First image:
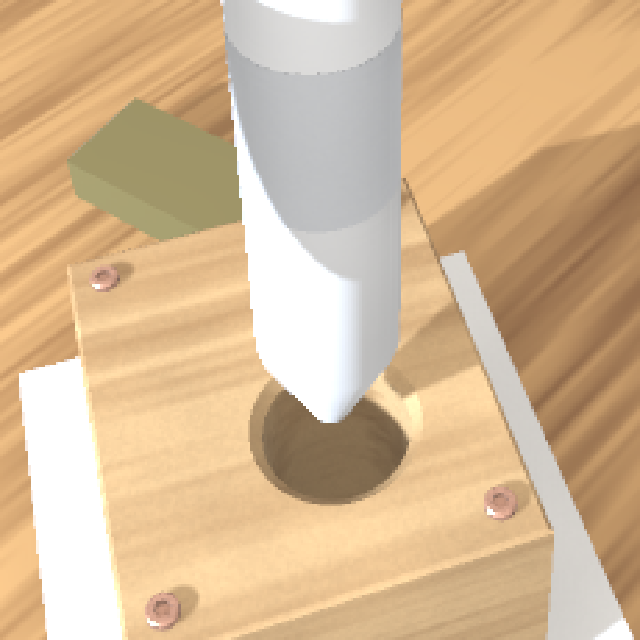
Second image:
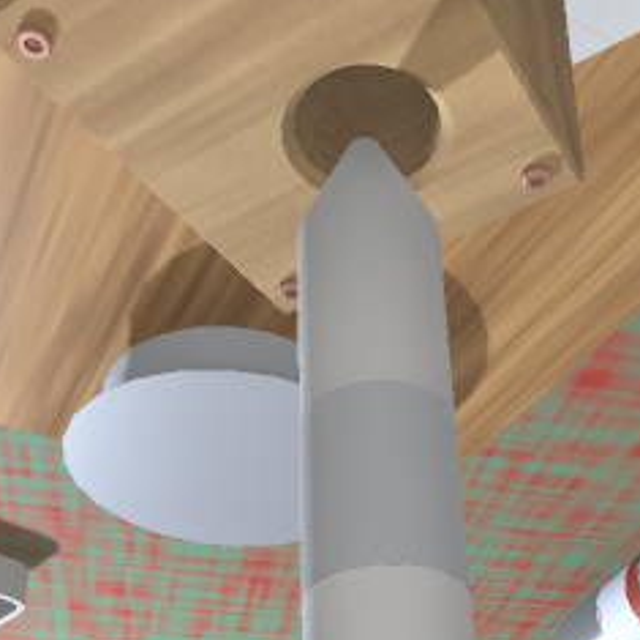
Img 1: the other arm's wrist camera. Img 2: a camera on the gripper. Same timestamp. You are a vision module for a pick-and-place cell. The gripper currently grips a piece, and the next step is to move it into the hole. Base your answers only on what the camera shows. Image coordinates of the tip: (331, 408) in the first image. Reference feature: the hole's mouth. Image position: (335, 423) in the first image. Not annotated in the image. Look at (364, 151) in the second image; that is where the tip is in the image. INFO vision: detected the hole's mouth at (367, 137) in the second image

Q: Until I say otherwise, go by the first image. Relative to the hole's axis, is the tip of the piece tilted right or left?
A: Left

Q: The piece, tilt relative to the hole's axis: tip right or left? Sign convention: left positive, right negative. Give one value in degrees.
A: +3

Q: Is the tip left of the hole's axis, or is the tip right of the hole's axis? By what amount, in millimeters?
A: Left, 0.4 mm

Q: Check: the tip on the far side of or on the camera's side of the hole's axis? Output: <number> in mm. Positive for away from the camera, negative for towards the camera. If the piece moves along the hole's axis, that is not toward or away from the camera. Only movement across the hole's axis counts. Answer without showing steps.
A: +0.5

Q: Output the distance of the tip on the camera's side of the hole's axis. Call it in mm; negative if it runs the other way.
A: -0.5
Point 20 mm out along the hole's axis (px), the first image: (325, 338)
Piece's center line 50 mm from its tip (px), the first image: (319, 154)
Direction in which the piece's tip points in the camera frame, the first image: [-0.01, 0.79, 0.62]
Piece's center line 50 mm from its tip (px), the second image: (378, 447)
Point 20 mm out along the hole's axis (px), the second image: (368, 247)
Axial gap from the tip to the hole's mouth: 3.0 mm
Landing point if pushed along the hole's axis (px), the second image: (364, 135)
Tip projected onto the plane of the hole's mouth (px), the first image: (333, 420)
